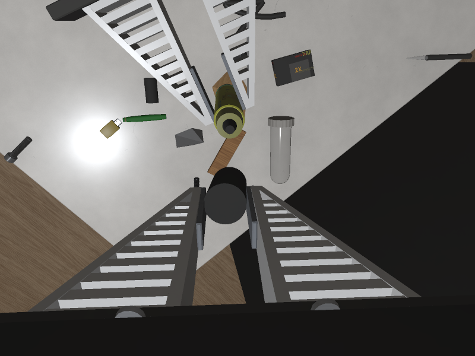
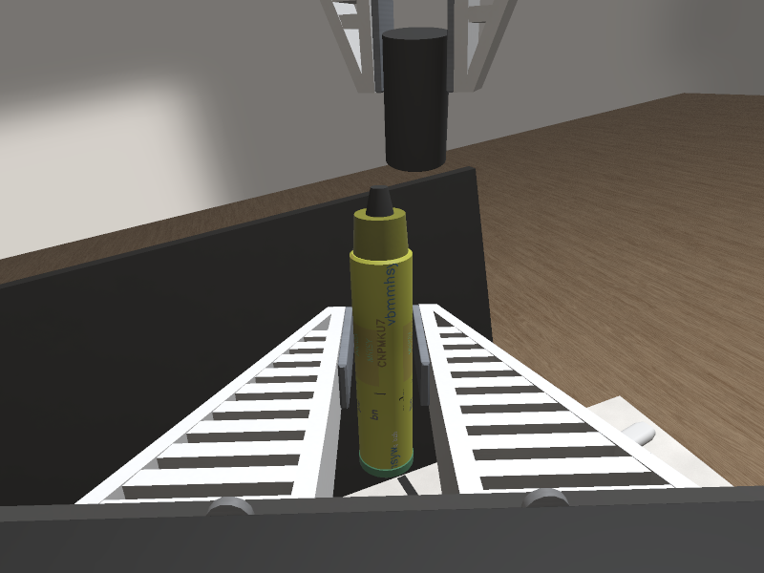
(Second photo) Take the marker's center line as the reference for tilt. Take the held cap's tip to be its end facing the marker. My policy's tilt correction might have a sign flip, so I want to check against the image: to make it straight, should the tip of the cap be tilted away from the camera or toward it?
The tip should be tilted toward the camera.
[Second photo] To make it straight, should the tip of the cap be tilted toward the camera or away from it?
The tip should be tilted 12° toward the camera.
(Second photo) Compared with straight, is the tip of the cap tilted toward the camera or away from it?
The tip is tilted 12° away from the camera.
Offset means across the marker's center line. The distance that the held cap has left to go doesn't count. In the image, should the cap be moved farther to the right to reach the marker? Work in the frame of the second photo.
No
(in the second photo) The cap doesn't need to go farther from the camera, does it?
No, it doesn't.
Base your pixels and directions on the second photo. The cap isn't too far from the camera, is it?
Yes, it is.
